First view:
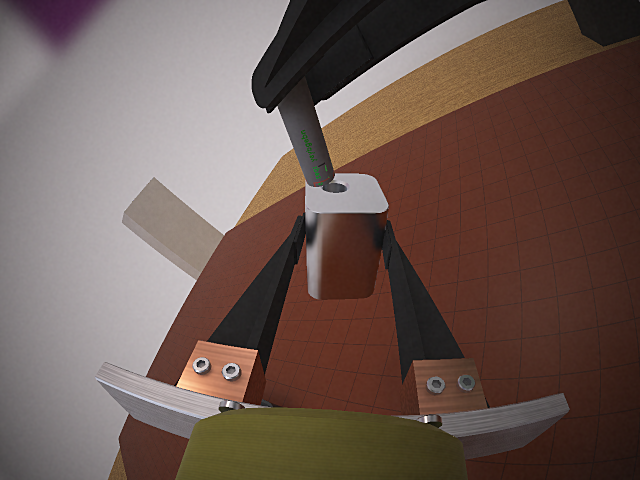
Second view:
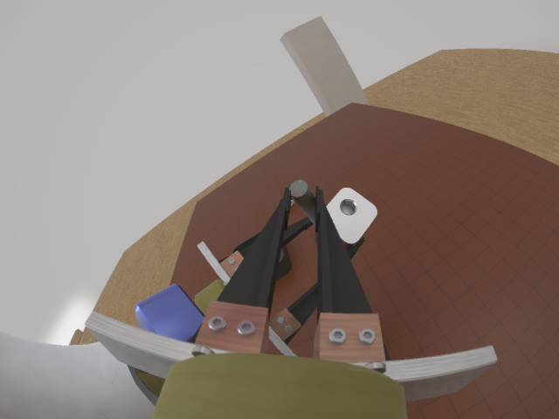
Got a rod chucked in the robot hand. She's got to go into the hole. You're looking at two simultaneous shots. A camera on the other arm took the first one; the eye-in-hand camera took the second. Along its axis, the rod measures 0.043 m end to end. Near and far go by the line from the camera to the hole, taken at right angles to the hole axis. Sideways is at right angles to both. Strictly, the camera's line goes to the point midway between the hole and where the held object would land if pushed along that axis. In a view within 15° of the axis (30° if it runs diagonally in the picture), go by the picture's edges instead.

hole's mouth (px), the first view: (334, 186)
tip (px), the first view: (320, 177)
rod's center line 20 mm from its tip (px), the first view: (303, 128)
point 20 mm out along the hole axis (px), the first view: (336, 146)
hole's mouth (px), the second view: (348, 206)
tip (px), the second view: (319, 219)
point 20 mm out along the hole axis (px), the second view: (354, 195)
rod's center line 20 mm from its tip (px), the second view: (310, 206)
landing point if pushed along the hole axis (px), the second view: (317, 228)
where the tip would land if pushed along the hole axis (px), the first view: (320, 220)

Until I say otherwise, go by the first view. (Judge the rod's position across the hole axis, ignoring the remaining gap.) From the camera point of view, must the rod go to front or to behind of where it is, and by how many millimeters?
To behind, 30.4 mm

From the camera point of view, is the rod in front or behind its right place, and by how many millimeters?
In front, 30.4 mm

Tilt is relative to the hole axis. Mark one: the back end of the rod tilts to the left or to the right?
left

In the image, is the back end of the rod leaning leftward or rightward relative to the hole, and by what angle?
Leftward, 15°

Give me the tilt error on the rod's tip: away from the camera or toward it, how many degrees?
Away from the camera, 13°

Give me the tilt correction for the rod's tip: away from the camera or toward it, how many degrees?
Toward the camera, 13°

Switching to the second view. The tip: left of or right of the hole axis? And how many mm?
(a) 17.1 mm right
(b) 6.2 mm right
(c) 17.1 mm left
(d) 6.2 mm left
c

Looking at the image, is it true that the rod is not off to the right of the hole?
Yes
